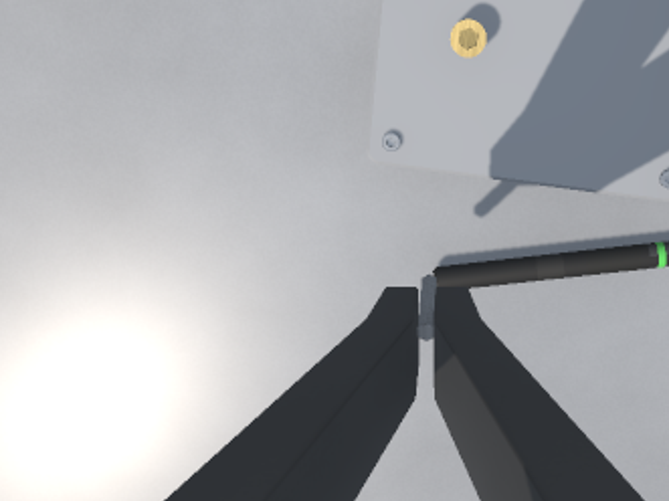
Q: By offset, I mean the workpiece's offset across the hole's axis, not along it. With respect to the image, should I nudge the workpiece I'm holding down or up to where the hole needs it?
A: up
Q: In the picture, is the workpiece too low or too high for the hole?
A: It's too low in the picture.
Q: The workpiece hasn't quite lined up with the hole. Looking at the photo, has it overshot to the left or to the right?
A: It has overshot to the left.
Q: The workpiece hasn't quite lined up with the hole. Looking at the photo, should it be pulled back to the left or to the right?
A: It should be pulled back to the right.
